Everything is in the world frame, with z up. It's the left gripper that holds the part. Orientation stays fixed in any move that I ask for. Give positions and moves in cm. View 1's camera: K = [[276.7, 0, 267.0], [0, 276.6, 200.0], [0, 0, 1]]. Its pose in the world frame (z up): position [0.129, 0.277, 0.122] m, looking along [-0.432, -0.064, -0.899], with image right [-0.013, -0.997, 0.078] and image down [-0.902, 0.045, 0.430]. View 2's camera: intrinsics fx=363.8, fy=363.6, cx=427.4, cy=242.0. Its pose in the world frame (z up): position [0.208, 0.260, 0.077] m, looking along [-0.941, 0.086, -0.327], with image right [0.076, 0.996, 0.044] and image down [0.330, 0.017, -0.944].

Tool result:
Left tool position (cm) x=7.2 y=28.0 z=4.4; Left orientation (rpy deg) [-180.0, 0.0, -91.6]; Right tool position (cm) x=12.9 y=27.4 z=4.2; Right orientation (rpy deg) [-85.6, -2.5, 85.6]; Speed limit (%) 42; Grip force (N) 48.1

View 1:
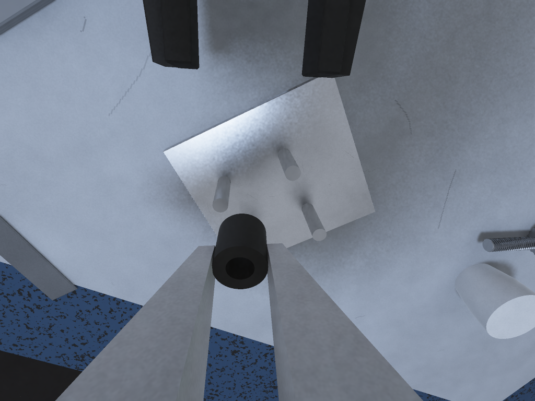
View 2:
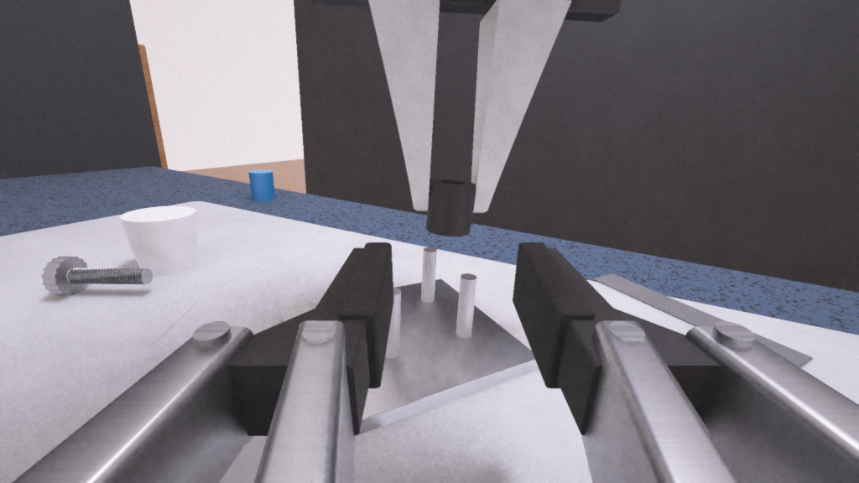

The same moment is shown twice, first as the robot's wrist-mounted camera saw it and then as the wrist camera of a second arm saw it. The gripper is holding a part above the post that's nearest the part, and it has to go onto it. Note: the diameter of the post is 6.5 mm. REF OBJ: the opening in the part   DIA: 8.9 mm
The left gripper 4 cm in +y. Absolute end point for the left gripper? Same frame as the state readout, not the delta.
x=7.2 y=32.0 z=4.4
